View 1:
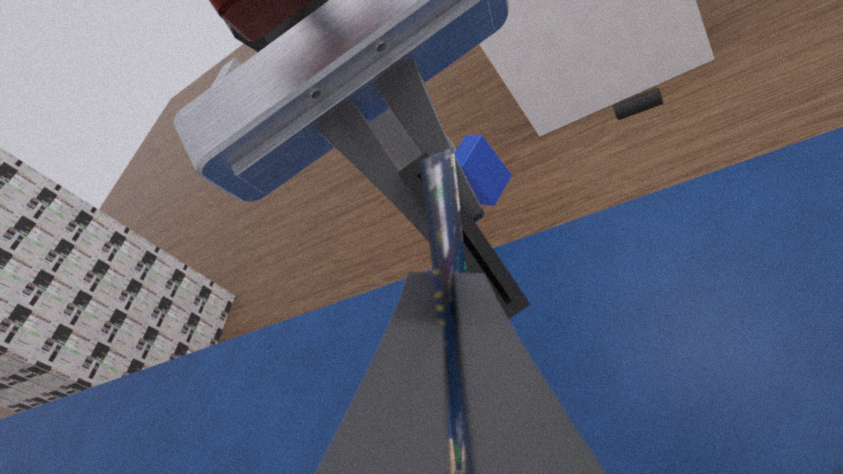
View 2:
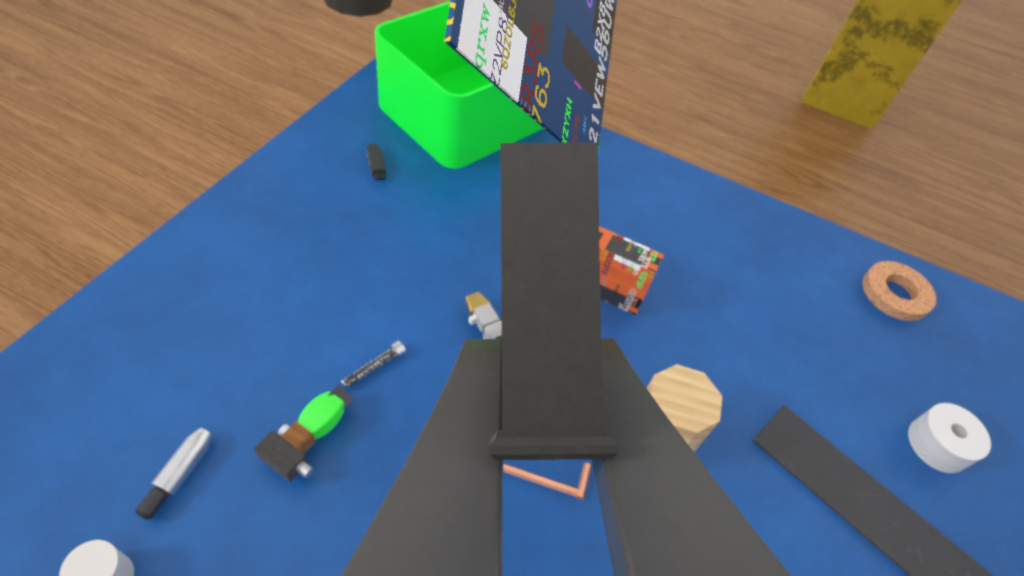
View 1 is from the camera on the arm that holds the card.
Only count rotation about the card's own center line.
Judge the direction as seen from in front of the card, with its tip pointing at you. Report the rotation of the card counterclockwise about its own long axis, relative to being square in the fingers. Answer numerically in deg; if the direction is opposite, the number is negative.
-8
